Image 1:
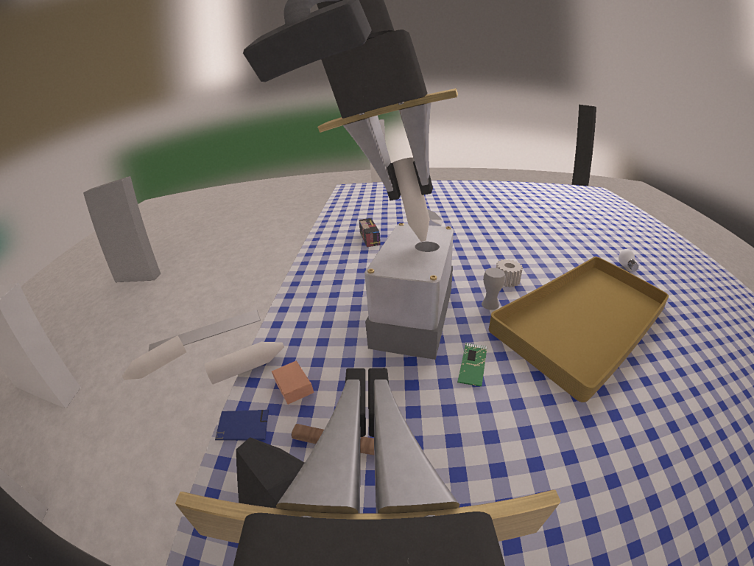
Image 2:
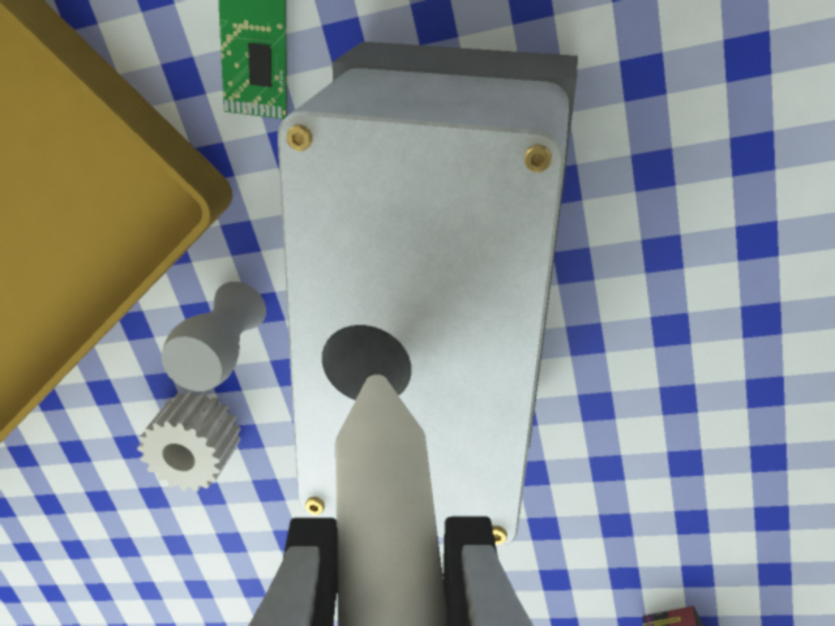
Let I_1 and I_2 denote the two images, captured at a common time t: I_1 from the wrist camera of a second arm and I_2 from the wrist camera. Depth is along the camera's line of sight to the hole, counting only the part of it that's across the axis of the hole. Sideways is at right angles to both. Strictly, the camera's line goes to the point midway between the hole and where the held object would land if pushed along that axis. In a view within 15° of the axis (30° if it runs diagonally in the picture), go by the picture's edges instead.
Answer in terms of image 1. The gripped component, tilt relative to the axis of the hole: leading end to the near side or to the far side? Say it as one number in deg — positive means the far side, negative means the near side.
-16.8
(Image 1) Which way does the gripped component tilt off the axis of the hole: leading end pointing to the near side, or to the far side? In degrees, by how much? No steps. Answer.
16.8° to the near side
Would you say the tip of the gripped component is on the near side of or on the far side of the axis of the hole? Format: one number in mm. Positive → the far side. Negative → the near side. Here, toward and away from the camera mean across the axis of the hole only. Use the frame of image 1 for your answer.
+1.8
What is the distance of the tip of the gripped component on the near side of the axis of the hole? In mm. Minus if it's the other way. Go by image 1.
-1.8
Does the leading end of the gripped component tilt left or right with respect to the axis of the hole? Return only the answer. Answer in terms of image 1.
right
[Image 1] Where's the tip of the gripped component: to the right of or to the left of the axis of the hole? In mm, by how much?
3.5 mm left
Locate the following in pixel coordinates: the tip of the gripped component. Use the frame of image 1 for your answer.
(423, 240)
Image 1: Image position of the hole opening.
(427, 246)
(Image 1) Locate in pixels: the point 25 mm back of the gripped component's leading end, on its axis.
(417, 214)
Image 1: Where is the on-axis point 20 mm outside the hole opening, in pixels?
(427, 226)
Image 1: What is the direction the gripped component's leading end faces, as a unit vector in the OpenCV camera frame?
[0.25, 0.95, 0.21]
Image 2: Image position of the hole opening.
(366, 365)
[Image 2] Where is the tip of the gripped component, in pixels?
(376, 381)
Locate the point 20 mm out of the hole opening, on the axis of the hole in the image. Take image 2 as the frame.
(344, 411)
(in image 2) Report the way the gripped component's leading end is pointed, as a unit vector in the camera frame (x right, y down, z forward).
[-0.09, -0.68, 0.73]
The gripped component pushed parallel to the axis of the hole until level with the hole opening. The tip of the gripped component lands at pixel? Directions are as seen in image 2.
(380, 371)
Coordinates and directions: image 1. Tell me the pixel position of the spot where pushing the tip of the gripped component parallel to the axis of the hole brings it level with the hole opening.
(423, 245)
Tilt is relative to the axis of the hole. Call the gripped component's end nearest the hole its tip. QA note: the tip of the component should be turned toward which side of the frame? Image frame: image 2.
Right
